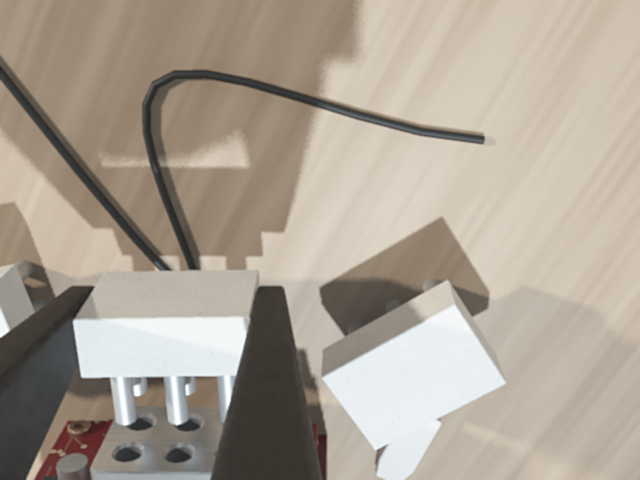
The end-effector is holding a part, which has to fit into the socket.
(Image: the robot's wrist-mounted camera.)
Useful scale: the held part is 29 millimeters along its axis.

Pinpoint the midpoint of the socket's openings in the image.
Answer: (184, 437)

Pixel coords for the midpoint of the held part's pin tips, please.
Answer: (182, 403)

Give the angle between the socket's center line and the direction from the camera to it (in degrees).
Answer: 55

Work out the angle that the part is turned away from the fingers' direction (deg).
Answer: 90

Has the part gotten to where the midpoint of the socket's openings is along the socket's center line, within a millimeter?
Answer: no

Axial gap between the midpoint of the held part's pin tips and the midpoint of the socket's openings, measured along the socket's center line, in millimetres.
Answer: 8.5 mm

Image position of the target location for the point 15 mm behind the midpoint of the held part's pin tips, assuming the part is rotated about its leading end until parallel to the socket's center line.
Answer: (178, 348)

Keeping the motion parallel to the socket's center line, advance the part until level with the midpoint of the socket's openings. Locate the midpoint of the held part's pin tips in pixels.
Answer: (185, 433)

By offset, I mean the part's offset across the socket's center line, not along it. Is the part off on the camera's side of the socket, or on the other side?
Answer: the other side

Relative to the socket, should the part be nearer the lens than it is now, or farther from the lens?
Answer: Nearer

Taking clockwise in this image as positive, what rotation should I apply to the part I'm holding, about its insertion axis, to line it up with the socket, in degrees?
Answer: +2°

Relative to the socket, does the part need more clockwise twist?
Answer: Yes.

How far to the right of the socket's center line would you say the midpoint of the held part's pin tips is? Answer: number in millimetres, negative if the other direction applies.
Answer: 0.3

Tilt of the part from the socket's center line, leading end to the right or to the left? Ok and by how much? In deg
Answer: 0°

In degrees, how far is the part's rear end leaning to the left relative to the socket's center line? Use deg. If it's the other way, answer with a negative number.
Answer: 0
